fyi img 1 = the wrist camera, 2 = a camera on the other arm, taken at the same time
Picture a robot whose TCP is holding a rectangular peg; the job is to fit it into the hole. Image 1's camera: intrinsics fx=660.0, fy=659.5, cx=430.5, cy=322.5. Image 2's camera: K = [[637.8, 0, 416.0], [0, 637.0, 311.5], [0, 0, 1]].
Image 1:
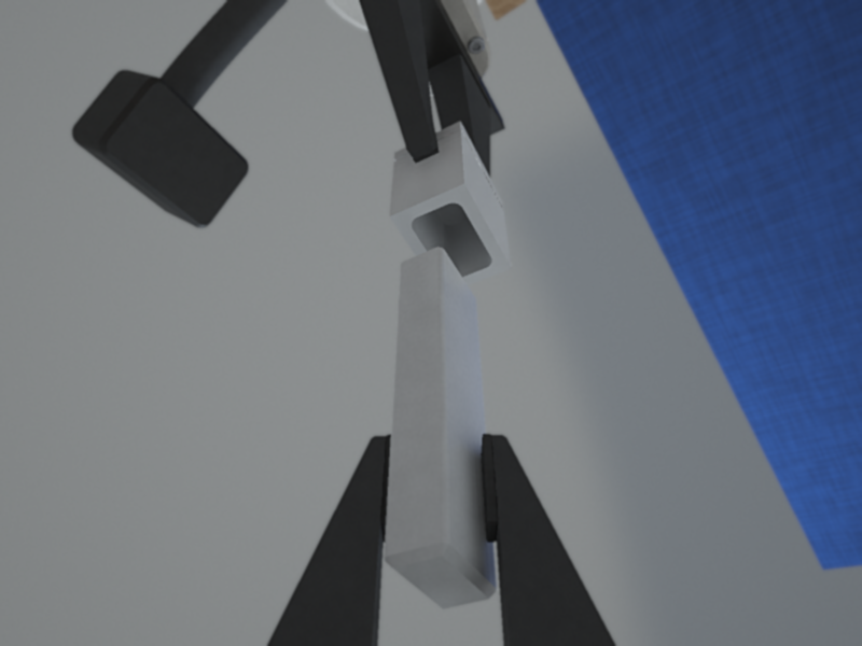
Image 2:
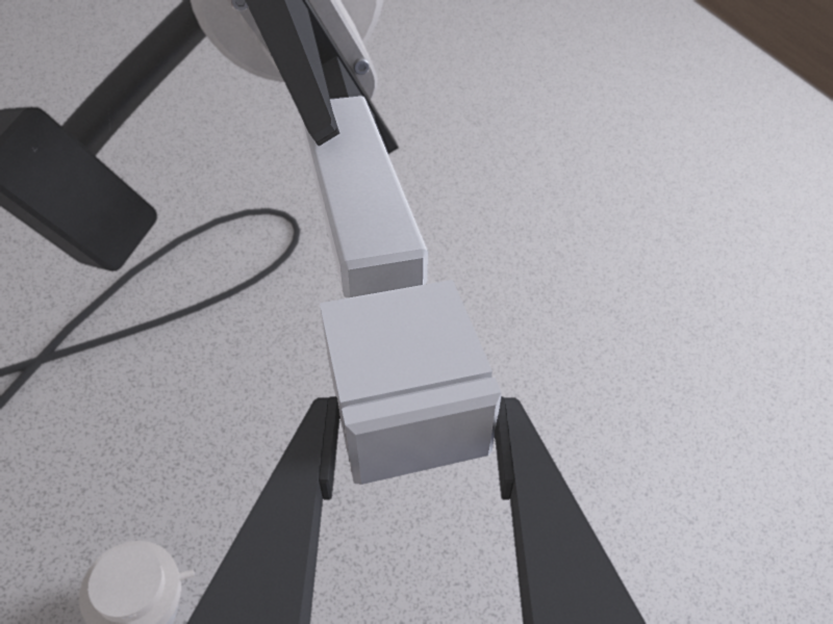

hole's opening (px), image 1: (452, 243)
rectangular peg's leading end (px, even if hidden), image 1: (439, 279)
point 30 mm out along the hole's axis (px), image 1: (456, 355)
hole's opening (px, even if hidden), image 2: (388, 323)
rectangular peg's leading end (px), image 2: (386, 278)
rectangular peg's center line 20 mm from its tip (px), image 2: (364, 211)
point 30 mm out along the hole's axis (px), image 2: (356, 219)
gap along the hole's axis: 7.5 mm
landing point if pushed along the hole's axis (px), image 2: (396, 307)
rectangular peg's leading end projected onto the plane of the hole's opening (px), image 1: (438, 255)
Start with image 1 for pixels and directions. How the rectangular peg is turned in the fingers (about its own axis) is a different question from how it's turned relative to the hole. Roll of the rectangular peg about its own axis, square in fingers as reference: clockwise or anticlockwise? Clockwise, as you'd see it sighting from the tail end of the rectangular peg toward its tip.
anticlockwise
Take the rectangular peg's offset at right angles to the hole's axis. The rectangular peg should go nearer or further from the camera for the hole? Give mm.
Nearer, 2.8 mm.
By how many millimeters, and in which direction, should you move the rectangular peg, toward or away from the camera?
2.8 mm toward the camera
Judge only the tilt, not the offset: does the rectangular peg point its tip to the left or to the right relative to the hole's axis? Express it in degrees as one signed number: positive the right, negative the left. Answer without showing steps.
0
